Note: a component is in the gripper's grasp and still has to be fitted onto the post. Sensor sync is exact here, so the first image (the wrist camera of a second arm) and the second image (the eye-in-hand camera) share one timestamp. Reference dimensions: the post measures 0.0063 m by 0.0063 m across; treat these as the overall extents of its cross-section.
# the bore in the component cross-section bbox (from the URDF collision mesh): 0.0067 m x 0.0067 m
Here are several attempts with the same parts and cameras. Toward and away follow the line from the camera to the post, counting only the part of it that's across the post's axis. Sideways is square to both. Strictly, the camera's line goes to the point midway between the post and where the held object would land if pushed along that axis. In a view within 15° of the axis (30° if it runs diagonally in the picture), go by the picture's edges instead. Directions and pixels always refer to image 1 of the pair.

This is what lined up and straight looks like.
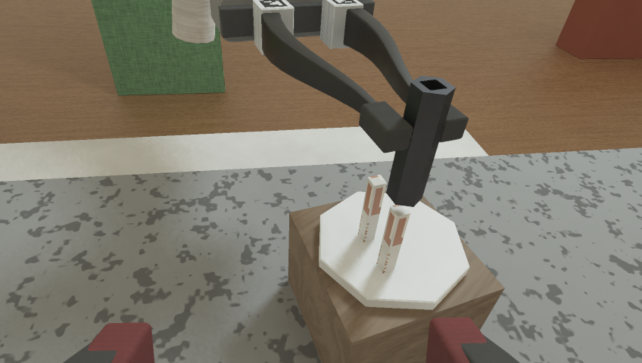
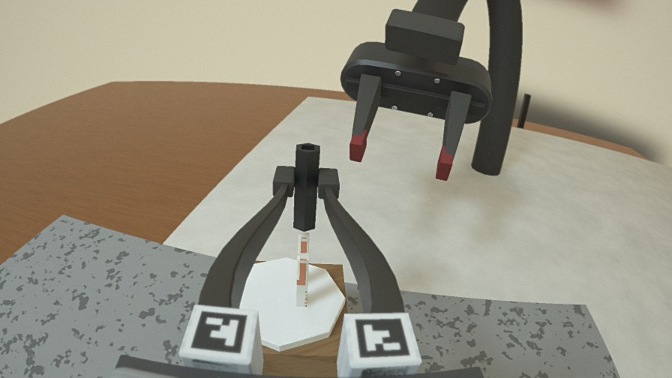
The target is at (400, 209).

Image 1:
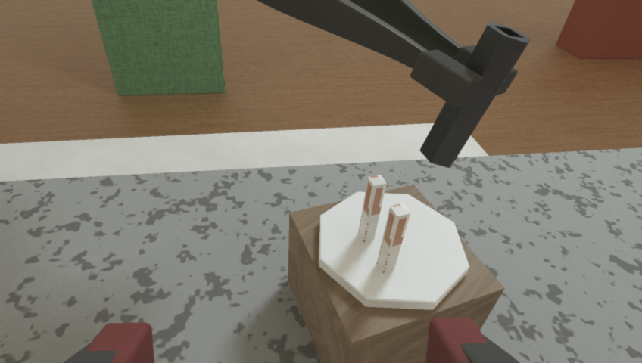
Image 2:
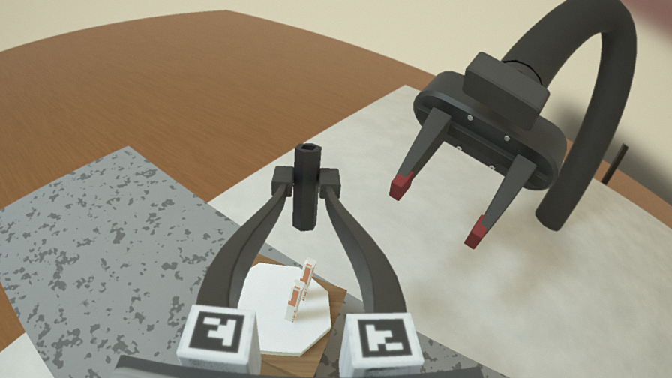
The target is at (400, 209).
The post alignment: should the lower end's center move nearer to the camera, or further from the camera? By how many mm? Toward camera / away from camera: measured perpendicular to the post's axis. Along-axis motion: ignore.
5.1 mm nearer
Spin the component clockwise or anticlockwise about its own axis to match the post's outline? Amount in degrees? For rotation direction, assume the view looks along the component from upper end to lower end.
4° clockwise
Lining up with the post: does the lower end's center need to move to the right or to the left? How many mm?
7.7 mm left
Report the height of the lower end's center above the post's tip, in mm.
25.7

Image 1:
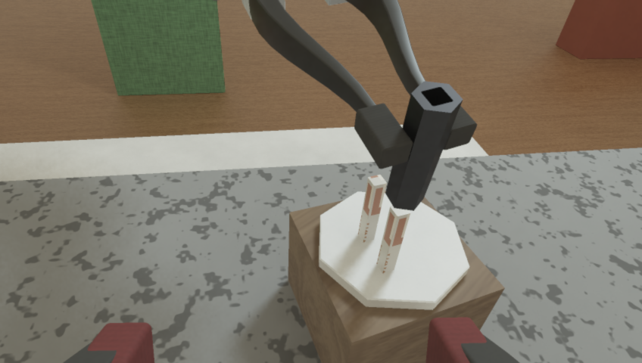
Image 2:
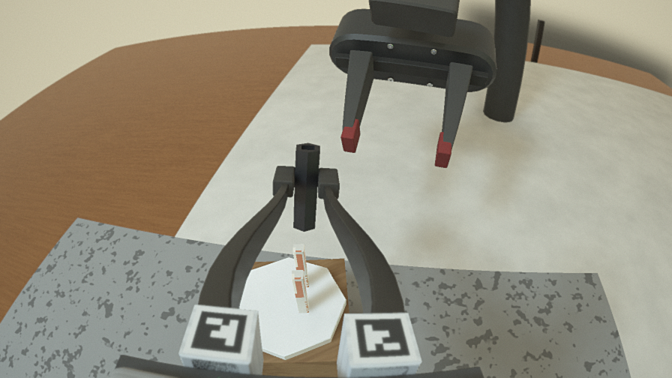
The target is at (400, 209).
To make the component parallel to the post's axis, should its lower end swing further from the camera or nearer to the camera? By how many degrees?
13° nearer
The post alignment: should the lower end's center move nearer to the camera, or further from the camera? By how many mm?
7.2 mm further
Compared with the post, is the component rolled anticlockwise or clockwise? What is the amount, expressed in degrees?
0°
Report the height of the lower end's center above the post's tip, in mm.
13.0
